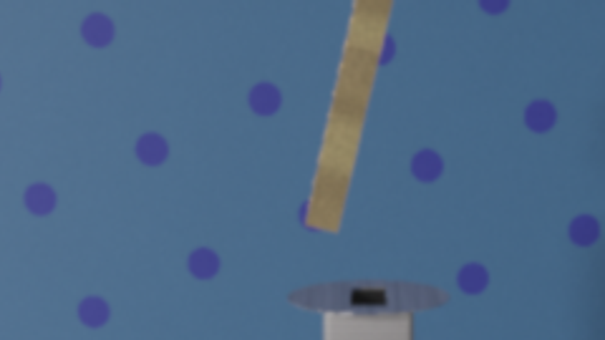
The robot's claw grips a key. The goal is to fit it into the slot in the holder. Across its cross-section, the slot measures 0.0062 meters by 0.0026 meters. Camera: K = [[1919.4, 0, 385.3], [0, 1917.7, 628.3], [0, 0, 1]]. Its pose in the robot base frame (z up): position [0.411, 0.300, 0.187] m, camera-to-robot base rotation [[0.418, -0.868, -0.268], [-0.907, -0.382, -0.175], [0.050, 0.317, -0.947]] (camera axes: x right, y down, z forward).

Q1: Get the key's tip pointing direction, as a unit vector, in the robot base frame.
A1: [-0.96, -0.20, -0.18]
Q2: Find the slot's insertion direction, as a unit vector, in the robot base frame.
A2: [-0.90, -0.42, -0.06]
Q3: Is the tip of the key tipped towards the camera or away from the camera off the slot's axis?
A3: away
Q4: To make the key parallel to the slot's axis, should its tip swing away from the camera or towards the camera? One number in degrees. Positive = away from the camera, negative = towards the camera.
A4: -7
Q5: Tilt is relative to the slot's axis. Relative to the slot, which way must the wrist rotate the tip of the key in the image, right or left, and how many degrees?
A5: Right, 14 degrees
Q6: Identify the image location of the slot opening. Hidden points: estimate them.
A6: x=368, y=297
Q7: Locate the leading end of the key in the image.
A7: x=321, y=225
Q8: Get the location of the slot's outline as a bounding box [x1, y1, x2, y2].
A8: [350, 288, 386, 306]
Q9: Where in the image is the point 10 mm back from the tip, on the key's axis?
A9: x=352, y=90
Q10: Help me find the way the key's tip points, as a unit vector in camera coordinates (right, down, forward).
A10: [-0.23, 0.86, 0.46]
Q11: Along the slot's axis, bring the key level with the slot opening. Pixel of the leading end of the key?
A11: x=323, y=297
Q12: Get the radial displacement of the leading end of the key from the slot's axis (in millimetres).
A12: 3.4
